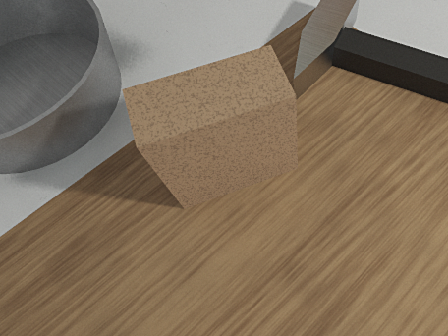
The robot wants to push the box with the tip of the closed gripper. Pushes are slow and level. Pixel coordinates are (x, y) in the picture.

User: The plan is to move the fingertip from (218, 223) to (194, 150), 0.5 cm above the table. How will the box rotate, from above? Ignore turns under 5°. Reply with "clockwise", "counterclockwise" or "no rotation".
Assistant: clockwise

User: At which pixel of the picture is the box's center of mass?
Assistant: (223, 135)

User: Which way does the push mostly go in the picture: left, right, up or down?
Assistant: up
